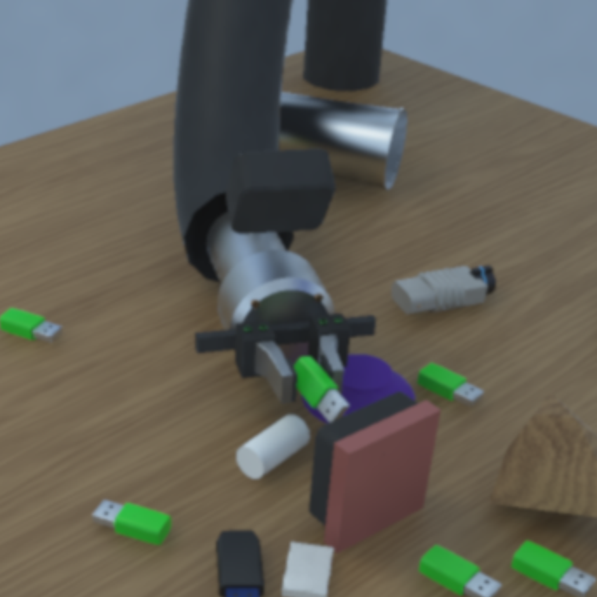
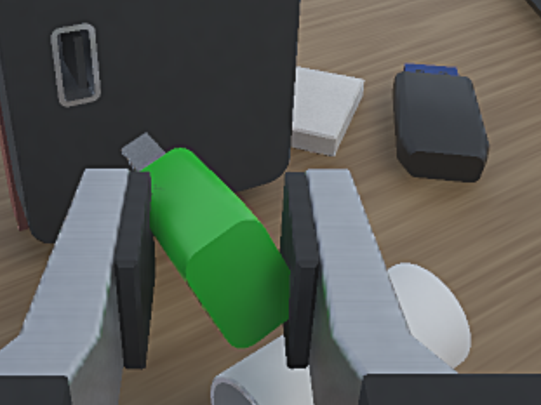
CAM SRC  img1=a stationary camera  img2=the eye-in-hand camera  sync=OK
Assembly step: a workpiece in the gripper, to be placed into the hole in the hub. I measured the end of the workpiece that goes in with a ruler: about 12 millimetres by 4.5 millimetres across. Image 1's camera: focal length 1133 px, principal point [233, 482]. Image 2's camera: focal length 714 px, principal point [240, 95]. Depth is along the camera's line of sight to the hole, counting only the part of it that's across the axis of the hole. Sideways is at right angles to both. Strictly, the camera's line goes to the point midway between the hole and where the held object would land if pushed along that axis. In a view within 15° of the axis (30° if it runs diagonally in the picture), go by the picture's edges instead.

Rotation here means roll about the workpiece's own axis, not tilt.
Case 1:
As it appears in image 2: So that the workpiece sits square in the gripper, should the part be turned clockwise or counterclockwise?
clockwise
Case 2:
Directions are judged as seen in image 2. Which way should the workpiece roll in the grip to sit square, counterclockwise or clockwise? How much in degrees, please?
clockwise, 29°
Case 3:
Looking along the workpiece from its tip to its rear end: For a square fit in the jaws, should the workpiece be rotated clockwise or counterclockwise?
counterclockwise
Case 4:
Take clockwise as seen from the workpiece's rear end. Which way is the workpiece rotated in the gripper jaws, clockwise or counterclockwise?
counterclockwise
